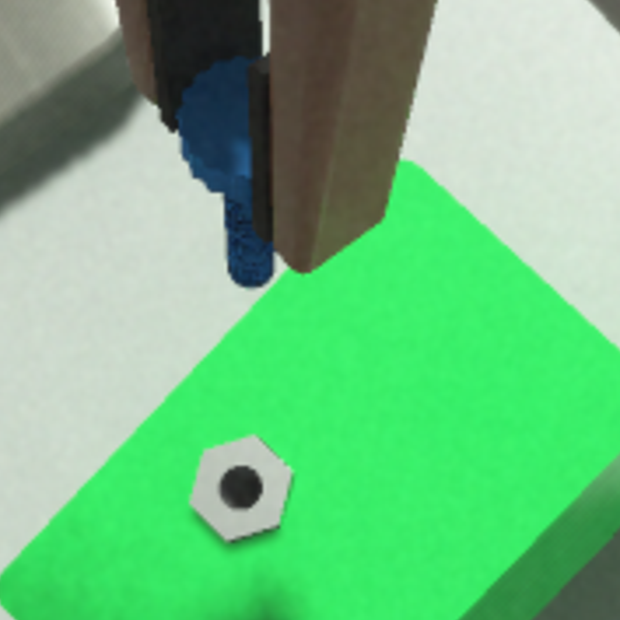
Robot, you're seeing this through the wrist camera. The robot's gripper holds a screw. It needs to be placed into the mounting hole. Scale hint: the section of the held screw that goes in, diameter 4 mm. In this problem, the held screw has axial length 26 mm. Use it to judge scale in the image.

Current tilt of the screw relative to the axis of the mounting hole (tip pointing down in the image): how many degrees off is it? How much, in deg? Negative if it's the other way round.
10

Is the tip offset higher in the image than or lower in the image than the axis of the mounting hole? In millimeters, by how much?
Higher, 12.8 mm

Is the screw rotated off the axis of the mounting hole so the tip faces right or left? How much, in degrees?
Left, 13°

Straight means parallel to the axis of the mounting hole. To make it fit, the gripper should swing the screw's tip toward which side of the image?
Right

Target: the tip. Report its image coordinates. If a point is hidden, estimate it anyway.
(251, 267)

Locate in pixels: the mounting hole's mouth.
(240, 487)

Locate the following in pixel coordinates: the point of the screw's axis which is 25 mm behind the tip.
(246, 126)

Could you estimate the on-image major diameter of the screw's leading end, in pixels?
48 px

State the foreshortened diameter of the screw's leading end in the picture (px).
43 px

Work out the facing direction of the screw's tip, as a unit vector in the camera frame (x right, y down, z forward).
[-0.01, 0.29, 0.96]

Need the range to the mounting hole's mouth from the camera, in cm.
22.4 cm

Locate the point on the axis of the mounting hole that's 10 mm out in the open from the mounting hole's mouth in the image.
(212, 472)

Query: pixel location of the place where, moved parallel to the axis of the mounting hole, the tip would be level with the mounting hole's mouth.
(342, 351)
